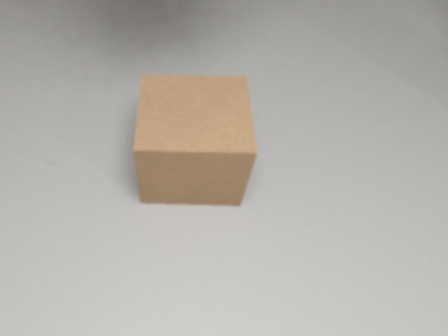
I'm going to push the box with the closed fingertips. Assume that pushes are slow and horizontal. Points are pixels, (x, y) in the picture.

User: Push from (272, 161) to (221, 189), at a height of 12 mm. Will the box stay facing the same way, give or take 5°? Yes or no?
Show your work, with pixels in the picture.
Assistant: In the picture, it goes mostly left.
The center of mass is at (191, 141). Projected to the push's height, it's at (190, 157).
The push's line passes below the center of mass.
Pushing left, below the center of mass, turns it clockwise.
Answer: No
